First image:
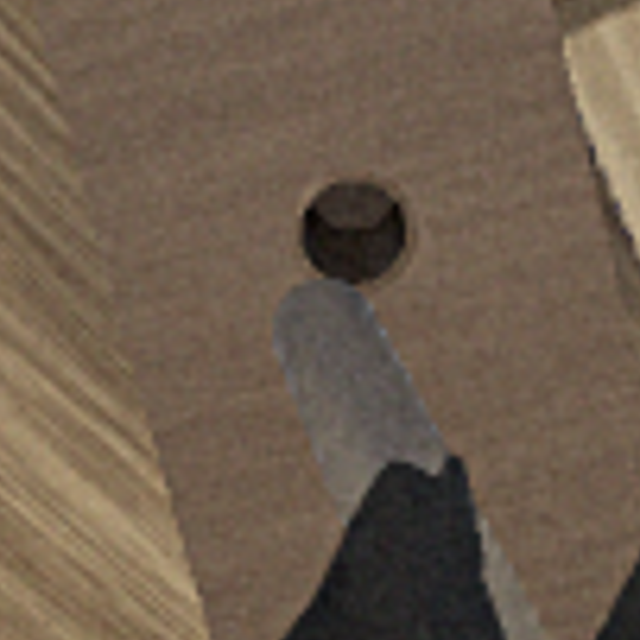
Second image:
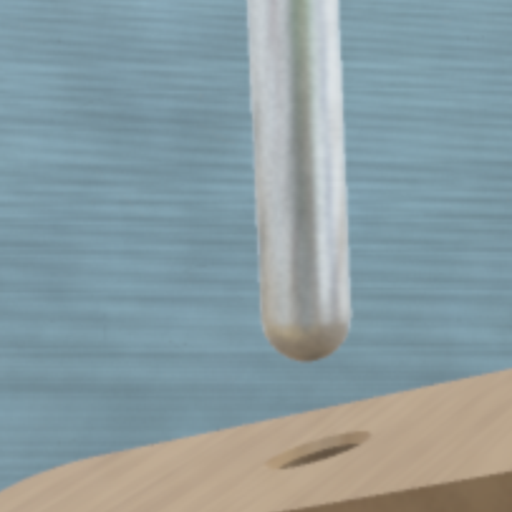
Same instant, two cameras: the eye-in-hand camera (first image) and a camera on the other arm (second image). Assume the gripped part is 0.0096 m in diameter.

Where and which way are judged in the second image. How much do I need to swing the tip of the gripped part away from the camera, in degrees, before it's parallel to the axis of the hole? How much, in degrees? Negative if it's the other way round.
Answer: +1
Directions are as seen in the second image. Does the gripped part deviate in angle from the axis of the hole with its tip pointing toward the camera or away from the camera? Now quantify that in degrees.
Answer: Toward, 1°
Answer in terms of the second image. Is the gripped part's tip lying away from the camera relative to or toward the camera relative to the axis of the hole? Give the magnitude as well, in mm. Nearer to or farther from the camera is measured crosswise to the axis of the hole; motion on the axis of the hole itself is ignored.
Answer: Toward, 6.3 mm
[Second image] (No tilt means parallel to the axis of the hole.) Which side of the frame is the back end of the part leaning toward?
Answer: Right
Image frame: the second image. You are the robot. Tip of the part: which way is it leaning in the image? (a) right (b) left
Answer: b
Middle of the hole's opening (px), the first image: (352, 233)
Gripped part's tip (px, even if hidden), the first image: (315, 312)
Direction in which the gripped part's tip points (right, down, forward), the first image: [-0.20, -0.38, 0.90]
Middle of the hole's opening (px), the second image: (317, 450)
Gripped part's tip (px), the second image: (307, 360)
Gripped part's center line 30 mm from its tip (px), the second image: (295, 75)
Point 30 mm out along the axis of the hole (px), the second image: (236, 189)
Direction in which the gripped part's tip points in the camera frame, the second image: [0.05, 1.00, 0.07]
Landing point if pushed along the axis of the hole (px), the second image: (337, 455)
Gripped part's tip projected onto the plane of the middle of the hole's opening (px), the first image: (318, 291)
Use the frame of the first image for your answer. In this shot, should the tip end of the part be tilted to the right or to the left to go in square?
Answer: It should be tilted to the right.
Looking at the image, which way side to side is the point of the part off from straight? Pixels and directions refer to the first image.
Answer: Left
